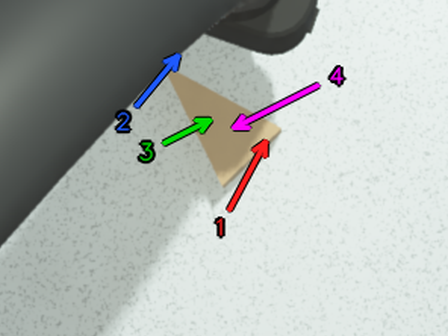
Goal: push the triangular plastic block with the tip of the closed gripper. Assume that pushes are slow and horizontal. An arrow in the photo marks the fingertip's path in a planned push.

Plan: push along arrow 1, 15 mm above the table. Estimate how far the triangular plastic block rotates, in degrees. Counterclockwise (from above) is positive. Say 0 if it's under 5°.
10
